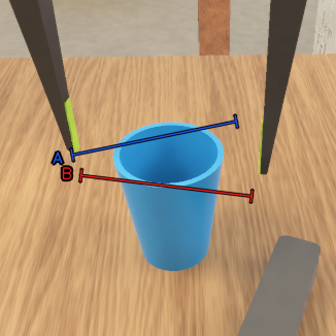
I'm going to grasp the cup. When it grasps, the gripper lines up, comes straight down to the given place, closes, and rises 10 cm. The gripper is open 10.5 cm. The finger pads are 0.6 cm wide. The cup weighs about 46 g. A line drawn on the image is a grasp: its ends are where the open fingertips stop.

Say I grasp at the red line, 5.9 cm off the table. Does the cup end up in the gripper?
Yes.
